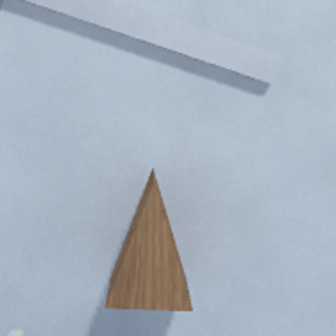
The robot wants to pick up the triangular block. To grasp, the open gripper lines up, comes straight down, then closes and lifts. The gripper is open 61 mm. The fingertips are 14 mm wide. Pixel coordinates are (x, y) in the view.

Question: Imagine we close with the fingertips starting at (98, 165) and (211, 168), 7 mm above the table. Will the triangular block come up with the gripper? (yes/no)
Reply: yes
